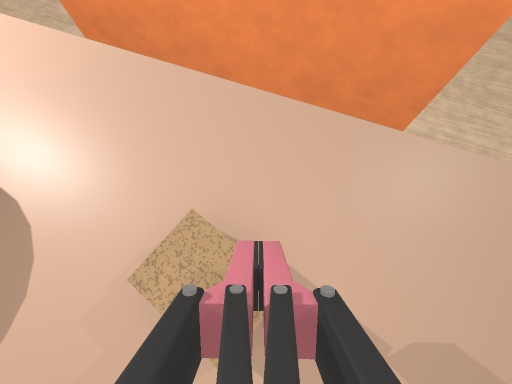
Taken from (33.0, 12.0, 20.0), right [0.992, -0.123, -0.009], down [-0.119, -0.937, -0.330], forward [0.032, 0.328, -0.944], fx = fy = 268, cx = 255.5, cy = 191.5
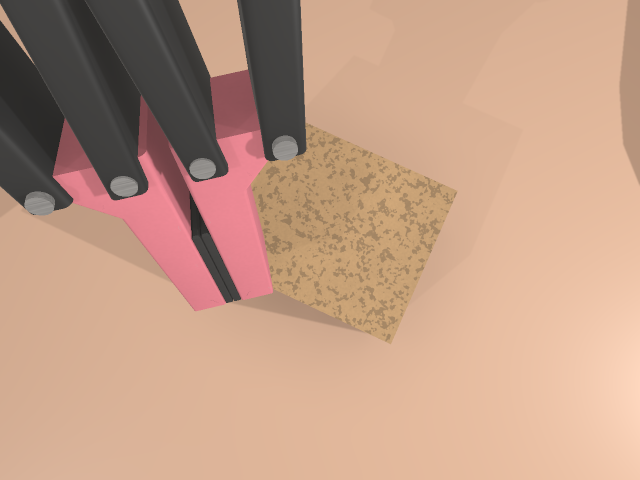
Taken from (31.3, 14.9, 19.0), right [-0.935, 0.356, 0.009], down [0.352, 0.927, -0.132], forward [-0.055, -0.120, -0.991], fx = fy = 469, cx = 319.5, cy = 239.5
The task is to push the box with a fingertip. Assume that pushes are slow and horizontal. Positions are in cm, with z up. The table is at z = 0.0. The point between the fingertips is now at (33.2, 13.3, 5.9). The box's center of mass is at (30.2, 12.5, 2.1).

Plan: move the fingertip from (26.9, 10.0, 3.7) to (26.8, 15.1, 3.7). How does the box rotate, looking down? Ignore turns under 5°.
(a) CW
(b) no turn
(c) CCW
a
